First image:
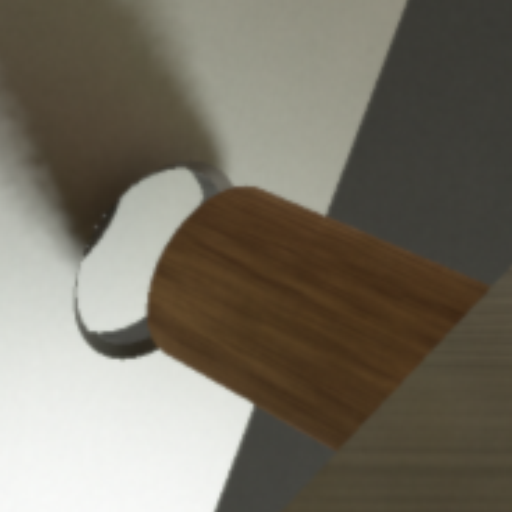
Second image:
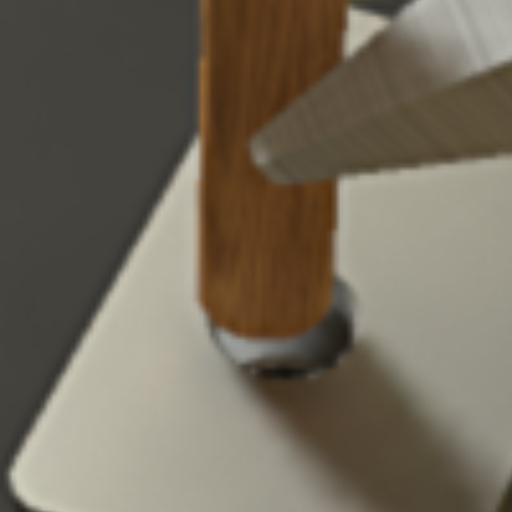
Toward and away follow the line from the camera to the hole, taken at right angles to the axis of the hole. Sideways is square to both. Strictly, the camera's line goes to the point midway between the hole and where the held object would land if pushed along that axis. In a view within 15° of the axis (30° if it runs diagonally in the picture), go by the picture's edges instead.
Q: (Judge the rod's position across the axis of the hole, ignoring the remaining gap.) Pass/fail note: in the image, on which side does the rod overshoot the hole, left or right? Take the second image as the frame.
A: Left
